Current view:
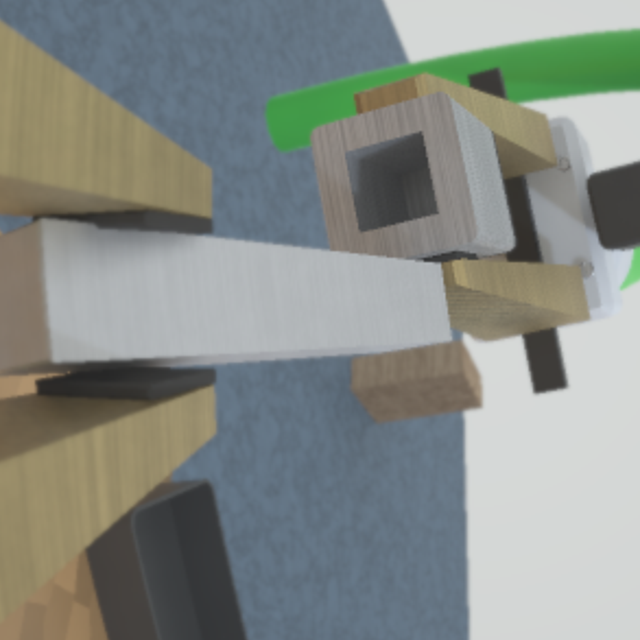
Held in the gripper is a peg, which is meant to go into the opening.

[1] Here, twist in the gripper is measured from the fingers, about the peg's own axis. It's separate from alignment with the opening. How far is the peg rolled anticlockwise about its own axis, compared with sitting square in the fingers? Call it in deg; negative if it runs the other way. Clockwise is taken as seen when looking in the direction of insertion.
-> 10
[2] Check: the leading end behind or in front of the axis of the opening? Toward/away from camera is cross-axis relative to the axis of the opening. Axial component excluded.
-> in front
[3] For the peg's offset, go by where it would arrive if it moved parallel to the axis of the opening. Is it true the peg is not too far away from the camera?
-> Yes
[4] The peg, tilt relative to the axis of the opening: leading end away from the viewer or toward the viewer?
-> toward
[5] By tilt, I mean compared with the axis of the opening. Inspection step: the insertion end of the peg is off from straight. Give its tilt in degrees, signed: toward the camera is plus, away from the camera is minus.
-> 11°
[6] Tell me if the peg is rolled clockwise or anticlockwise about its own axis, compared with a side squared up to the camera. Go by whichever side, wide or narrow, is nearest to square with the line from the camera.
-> anticlockwise
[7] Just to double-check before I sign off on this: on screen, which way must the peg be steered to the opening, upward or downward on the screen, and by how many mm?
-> Upward, 21.3 mm
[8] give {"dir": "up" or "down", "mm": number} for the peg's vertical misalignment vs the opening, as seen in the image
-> {"dir": "down", "mm": 21.3}
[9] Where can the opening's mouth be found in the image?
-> (390, 182)
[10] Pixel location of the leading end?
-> (413, 308)
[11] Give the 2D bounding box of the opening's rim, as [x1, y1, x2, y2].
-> [344, 130, 438, 233]
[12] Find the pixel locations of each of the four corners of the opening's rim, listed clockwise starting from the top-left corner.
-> (344, 152), (422, 130), (438, 213), (359, 233)
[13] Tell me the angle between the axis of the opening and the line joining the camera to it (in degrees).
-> 21
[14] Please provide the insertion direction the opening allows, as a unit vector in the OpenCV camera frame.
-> [0.26, 0.00, 0.96]
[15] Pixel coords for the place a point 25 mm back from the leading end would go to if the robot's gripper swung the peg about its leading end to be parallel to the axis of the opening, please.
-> (360, 311)
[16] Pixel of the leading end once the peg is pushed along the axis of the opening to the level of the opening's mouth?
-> (416, 308)
